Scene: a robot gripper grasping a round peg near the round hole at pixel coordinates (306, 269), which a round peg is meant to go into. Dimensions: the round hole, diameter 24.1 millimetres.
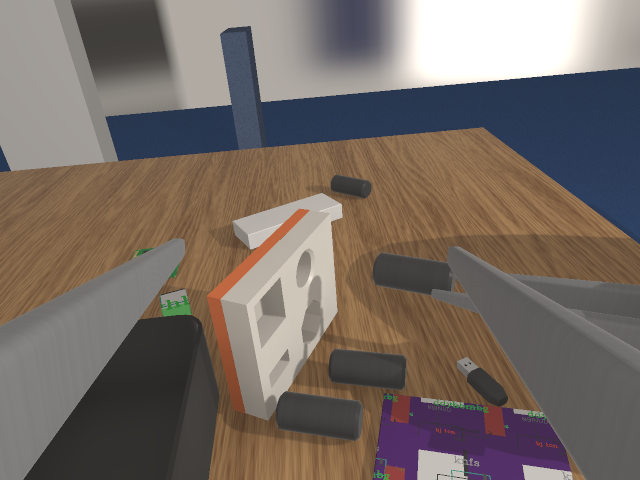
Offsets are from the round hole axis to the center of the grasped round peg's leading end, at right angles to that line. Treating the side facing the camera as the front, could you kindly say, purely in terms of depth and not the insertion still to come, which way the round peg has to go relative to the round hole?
Toward the front
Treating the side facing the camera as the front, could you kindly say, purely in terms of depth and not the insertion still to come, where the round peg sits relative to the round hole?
Behind it
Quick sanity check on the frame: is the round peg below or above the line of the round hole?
Above
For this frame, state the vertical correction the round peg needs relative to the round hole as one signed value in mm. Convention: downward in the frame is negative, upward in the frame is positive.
-8.7 mm
